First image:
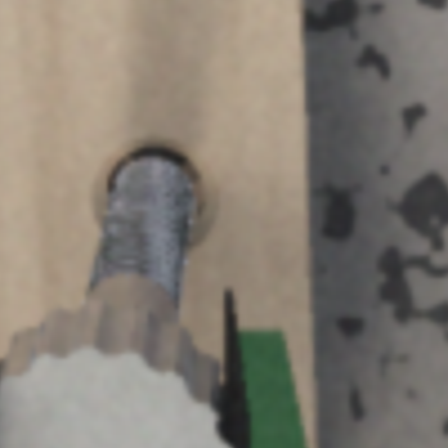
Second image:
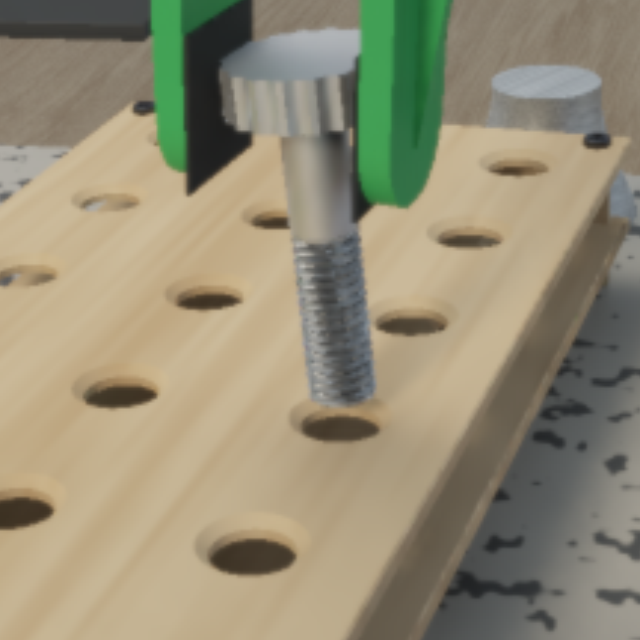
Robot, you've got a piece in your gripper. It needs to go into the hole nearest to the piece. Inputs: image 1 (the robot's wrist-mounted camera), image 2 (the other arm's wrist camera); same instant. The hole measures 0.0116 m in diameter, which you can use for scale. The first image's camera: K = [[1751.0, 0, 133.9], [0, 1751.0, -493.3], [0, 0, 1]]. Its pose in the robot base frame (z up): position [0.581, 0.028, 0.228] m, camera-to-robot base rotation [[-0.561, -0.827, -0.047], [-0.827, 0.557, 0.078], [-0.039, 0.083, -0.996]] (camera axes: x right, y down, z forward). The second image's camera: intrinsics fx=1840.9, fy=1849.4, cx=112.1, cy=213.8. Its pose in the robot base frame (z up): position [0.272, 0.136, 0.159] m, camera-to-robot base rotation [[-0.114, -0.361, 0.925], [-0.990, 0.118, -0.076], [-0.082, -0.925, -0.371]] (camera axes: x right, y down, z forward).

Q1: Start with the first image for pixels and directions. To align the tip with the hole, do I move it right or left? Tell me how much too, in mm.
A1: 0 mm
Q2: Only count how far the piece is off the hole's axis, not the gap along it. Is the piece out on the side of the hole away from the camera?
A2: No
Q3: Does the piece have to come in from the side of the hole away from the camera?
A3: No
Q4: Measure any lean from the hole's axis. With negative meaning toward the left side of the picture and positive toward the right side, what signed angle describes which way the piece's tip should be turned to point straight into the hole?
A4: -4°
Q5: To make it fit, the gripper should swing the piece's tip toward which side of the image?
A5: Left
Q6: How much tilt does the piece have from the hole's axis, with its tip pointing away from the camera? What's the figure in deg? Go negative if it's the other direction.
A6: -1
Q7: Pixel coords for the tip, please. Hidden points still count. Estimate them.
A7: (153, 197)
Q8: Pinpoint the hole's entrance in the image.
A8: (155, 199)
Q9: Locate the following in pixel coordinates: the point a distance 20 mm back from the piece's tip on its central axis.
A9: (135, 289)
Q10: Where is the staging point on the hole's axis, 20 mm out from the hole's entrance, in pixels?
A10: (150, 289)
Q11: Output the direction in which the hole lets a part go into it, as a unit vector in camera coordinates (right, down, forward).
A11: [0.04, -0.08, 1.00]
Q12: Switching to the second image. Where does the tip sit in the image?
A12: (342, 393)
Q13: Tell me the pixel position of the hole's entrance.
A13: (340, 416)
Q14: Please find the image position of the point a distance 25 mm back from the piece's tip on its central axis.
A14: (325, 233)
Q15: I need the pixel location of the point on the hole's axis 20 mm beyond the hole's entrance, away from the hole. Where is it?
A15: (335, 289)
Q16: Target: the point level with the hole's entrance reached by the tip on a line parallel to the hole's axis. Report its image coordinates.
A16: (343, 411)
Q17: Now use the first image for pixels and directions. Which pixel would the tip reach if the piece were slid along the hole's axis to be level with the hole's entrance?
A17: (153, 185)
